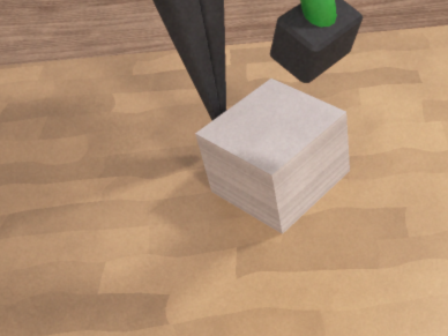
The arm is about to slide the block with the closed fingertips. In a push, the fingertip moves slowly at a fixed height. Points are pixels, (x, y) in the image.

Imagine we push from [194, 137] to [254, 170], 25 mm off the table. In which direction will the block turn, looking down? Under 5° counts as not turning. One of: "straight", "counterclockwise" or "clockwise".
counterclockwise
